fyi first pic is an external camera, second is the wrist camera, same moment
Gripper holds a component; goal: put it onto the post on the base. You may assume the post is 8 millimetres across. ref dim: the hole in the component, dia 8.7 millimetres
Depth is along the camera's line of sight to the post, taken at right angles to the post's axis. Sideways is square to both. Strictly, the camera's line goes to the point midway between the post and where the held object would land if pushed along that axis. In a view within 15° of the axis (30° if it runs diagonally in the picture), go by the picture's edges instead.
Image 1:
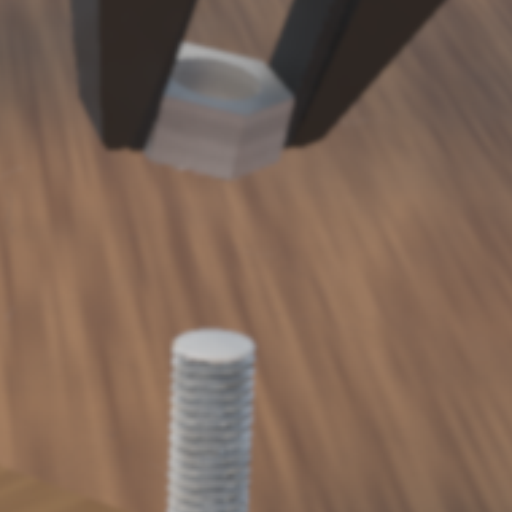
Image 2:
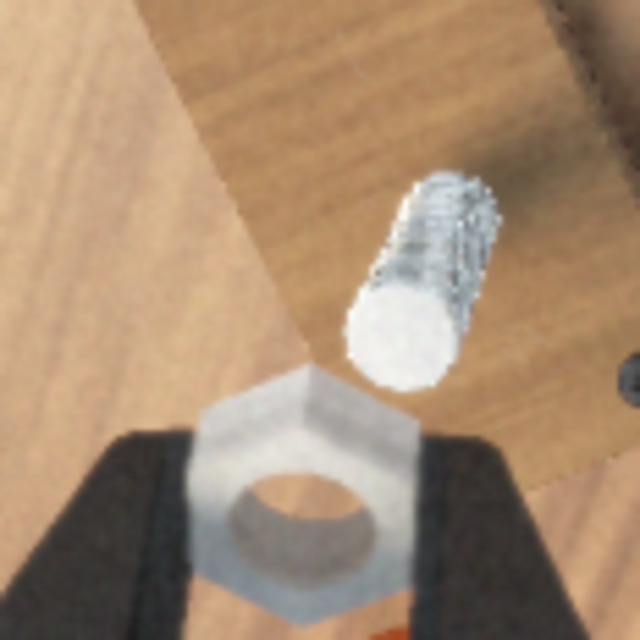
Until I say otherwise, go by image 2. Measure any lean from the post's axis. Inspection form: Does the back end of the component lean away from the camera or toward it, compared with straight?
The back end leans 10.0° away from the camera.

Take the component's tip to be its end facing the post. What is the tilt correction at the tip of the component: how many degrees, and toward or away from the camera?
10.0° away from the camera

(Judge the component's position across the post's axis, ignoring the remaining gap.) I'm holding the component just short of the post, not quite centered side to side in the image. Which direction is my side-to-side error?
Leftward.

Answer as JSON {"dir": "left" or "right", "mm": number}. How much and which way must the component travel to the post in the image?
{"dir": "right", "mm": 2.2}

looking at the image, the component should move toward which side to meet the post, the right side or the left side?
the right side

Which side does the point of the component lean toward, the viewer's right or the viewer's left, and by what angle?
The viewer's left, 8.9°

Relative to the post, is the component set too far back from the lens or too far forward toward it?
Too far back from the lens, 1.7 mm.

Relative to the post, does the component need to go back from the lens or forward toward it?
Forward toward the lens, 1.7 mm.

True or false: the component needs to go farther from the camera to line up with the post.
False
